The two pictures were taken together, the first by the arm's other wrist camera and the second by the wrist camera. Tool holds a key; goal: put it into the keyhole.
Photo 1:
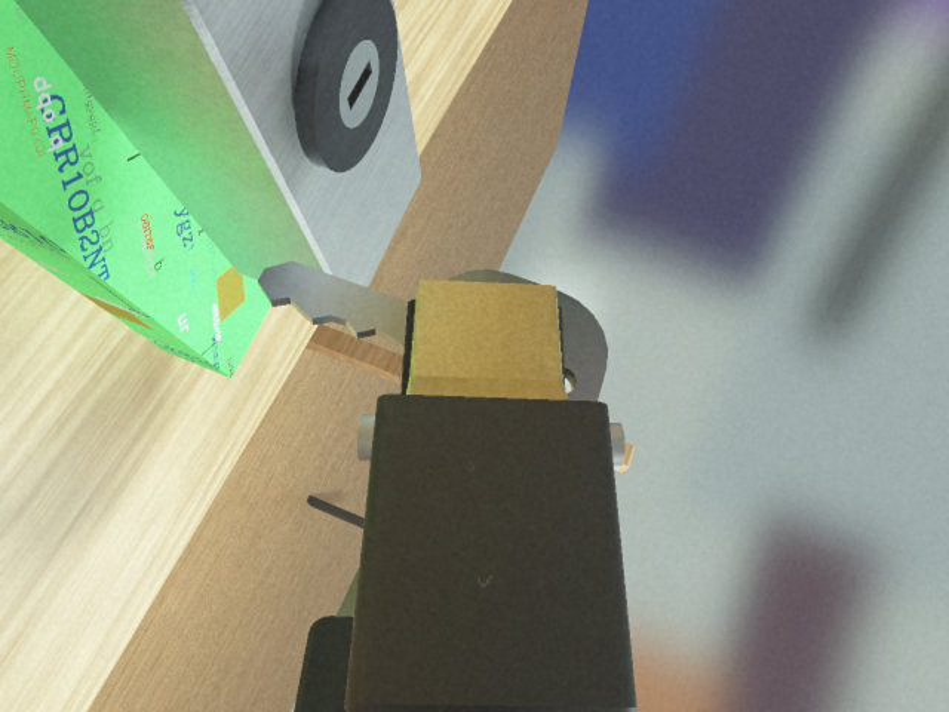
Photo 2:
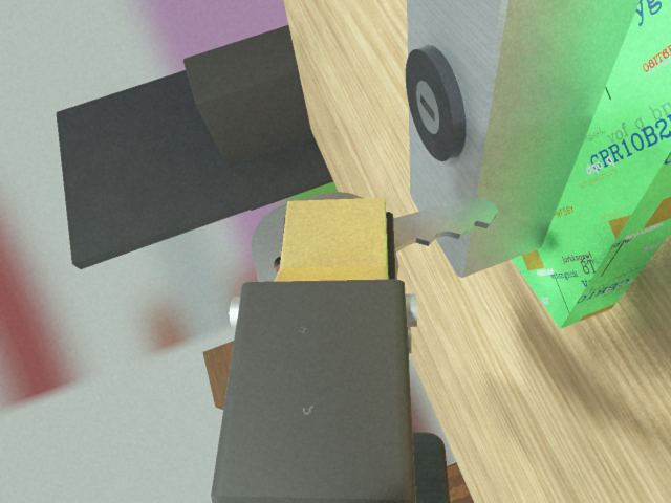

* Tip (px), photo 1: [262, 278]
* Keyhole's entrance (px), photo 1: [359, 85]
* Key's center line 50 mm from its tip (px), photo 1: [587, 393]
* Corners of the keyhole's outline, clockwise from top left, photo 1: [369, 59], [372, 71], [350, 110], [346, 98]
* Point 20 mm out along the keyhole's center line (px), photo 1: [474, 123]
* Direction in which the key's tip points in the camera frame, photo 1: [-0.94, -0.33, 0.03]
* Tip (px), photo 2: [494, 209]
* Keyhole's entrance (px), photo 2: [427, 107]
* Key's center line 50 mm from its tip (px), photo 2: [264, 273]
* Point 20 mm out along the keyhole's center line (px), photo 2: [354, 133]
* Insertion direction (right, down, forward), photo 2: [0.94, -0.34, 0.07]
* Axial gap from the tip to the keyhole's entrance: 1.6 mm
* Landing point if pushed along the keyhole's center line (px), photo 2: [501, 207]
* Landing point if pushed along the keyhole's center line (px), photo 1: [252, 274]
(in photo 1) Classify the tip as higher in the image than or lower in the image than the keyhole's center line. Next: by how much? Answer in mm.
Lower, 32.4 mm
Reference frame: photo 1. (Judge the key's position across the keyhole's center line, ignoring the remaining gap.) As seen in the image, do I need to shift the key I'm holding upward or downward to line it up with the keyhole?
upward
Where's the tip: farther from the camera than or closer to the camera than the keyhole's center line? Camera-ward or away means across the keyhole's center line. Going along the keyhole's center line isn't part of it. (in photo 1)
Closer
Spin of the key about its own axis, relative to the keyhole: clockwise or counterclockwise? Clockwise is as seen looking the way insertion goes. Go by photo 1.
Clockwise
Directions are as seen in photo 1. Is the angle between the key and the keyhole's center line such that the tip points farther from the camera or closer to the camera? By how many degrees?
Closer, 5°
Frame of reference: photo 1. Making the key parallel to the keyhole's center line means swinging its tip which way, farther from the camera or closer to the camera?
Farther
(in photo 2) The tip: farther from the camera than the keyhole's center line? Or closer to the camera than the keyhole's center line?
Closer
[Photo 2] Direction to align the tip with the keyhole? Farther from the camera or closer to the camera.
Farther
